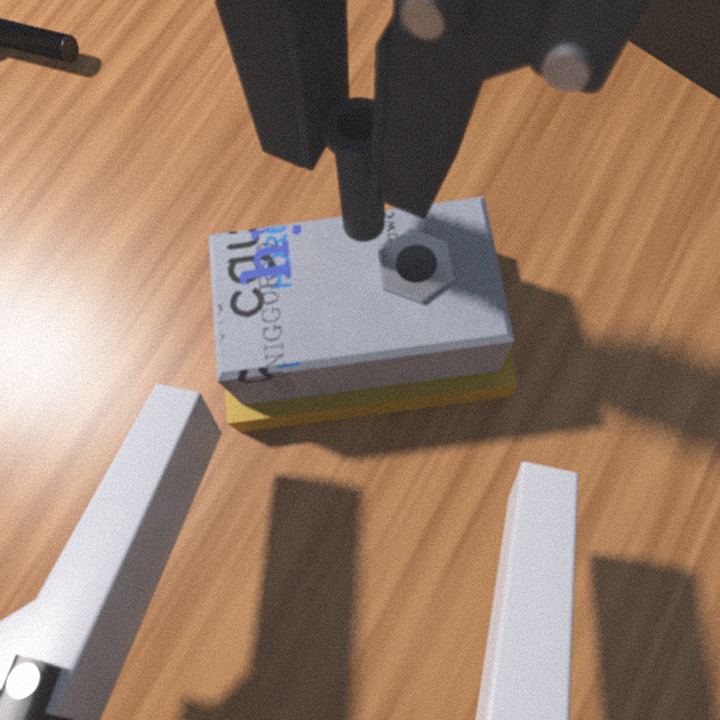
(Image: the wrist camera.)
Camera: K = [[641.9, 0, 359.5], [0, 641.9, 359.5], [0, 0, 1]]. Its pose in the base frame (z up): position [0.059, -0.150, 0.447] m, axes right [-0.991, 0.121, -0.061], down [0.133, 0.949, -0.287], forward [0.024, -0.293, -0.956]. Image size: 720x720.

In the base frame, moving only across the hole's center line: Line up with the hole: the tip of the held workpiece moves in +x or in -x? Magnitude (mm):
9.6 mm -x
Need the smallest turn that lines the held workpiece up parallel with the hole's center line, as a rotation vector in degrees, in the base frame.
[-6, 2, 0]
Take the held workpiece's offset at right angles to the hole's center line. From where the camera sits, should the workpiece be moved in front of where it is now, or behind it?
in front
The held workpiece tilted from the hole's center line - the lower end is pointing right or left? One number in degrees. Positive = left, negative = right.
+1
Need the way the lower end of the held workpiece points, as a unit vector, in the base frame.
[0.03, 0.10, -0.99]
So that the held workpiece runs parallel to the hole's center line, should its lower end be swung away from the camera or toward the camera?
Away
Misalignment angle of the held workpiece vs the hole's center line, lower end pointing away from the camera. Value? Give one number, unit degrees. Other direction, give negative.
-6
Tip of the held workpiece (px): (363, 224)
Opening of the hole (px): (416, 263)
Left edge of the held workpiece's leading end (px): (342, 224)
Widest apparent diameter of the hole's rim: 42 px
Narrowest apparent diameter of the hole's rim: 38 px
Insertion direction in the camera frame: [0.06, 0.29, 0.96]
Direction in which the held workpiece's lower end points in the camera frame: [0.04, 0.38, 0.92]
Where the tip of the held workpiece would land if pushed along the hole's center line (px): (365, 241)
